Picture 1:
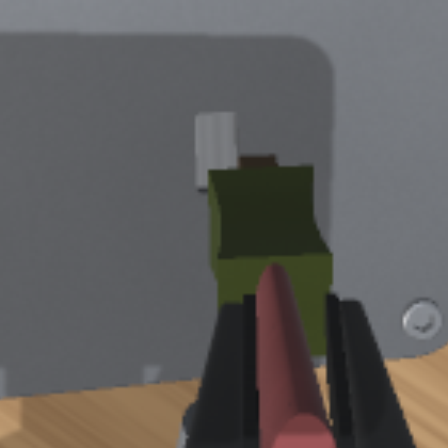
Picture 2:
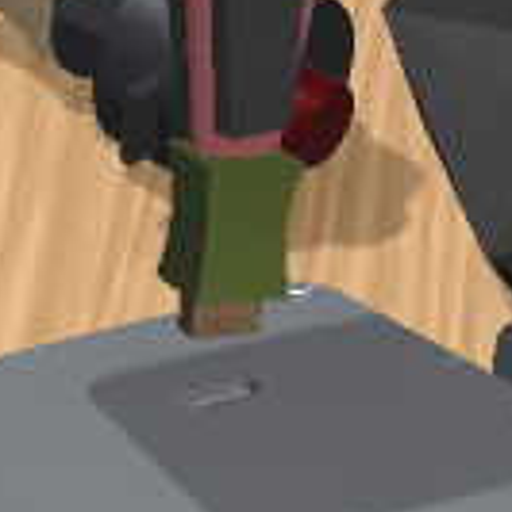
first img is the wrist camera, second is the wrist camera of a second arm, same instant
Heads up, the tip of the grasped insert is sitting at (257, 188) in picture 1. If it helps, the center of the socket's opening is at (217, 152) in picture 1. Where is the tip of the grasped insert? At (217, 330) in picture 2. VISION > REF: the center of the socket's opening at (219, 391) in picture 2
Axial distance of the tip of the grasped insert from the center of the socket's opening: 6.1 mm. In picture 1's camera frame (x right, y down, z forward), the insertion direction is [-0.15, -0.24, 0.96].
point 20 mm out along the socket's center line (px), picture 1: (244, 226)
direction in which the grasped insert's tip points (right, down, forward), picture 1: [-0.07, -0.39, 0.92]
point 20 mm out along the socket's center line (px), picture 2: (205, 228)
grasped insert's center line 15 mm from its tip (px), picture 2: (229, 208)
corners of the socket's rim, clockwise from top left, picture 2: (174, 395), (247, 376), (265, 388), (191, 407)
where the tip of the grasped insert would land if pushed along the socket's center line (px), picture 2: (222, 378)
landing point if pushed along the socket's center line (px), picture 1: (248, 167)
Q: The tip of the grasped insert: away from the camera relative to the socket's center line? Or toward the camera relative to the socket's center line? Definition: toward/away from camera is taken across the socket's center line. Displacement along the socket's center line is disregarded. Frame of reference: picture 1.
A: away
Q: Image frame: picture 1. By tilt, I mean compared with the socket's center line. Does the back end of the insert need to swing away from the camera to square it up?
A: No
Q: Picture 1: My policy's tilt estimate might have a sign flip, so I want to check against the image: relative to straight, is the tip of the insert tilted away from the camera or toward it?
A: The tip is tilted toward the camera.
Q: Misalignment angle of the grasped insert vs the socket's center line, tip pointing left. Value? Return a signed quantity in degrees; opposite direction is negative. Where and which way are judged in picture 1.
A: -7
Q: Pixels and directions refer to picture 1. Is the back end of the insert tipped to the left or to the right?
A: left
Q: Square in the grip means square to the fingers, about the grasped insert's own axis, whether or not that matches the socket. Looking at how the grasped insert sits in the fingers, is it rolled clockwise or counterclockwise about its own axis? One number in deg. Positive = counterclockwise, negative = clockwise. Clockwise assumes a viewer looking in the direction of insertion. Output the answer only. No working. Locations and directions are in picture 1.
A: -1
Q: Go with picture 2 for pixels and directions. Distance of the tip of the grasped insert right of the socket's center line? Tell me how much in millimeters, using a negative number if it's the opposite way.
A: 0
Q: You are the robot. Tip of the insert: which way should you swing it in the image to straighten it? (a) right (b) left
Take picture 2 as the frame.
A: a
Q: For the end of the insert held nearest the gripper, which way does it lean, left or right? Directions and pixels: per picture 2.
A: right
